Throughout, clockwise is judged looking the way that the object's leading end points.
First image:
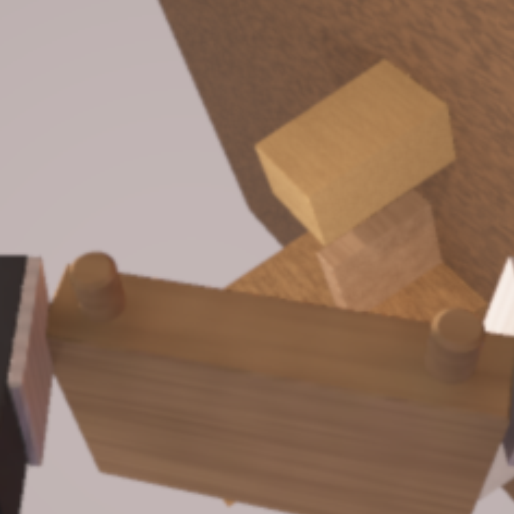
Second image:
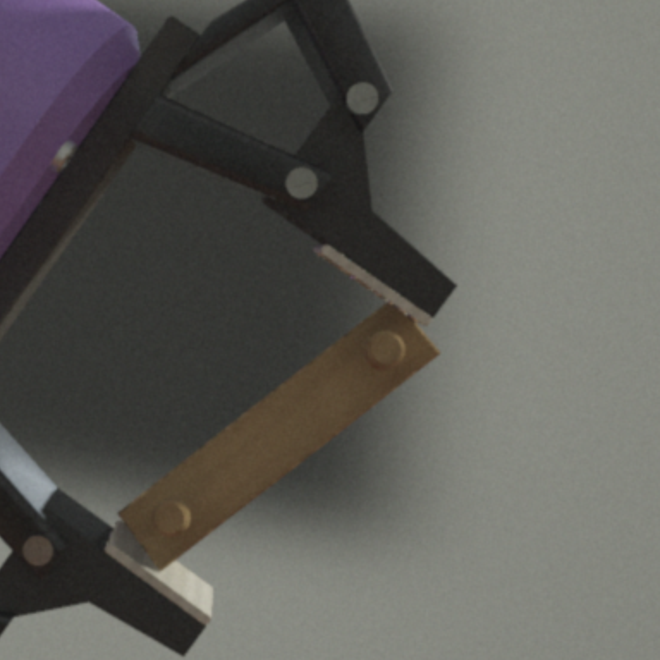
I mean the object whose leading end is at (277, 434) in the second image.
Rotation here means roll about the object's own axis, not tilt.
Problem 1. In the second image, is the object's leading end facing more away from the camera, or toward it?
toward

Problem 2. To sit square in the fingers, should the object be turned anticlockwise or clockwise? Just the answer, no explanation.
clockwise
